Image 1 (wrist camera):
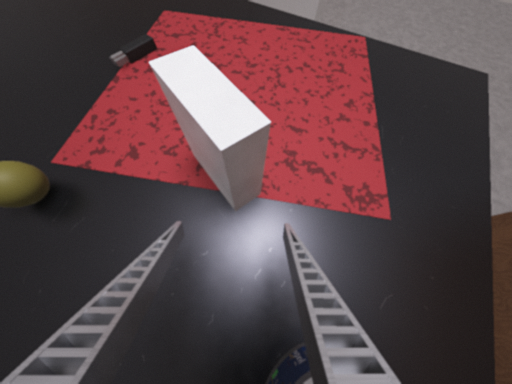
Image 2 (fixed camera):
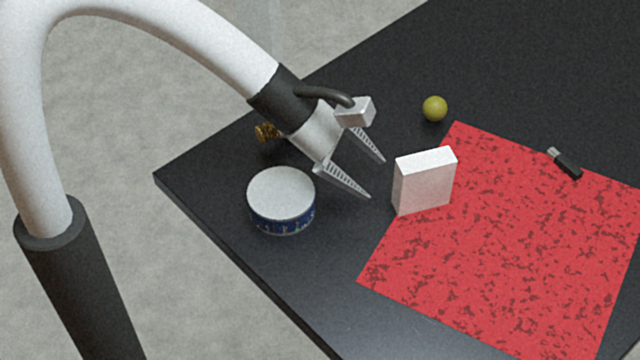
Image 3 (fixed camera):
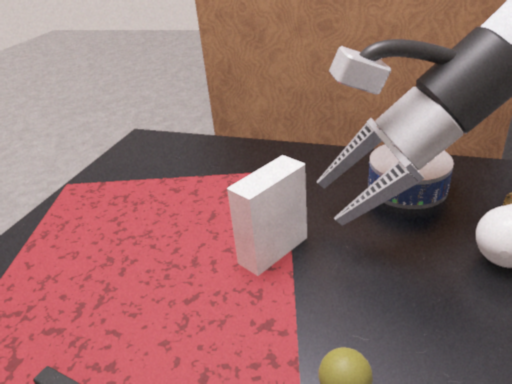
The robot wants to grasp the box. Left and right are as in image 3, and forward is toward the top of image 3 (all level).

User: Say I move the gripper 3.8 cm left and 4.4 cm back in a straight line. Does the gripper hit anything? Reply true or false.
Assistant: true
